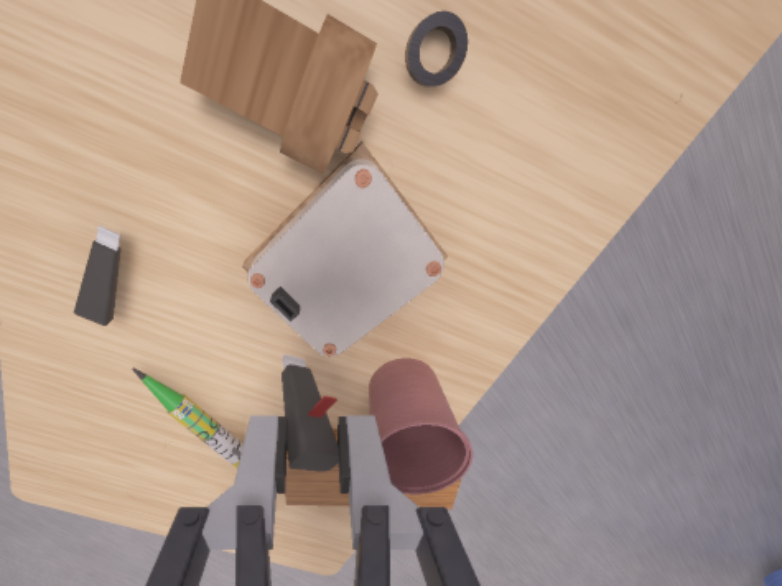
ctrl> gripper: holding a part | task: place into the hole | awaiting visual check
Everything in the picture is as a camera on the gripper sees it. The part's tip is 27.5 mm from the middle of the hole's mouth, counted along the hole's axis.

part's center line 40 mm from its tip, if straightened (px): [282, 432]
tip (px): [293, 358]
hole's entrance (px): [284, 308]

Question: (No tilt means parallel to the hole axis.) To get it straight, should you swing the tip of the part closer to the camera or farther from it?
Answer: farther

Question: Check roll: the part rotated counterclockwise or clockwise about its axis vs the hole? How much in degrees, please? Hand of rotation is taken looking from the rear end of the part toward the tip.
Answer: counterclockwise, 17 degrees
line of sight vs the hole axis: 26 degrees

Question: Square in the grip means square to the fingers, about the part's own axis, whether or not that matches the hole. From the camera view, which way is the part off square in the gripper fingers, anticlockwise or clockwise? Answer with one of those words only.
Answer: clockwise

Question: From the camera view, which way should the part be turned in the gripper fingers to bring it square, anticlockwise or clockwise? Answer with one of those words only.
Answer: anticlockwise
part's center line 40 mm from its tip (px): [314, 455]
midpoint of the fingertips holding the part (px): [312, 425]

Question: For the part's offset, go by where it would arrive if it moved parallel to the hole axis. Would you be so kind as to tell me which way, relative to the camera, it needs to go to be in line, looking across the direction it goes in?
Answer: Toward the camera

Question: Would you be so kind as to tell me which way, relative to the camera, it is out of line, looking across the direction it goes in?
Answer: Away from the camera
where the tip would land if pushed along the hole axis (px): [298, 323]

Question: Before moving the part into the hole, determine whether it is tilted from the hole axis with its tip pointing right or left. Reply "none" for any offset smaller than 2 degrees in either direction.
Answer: left
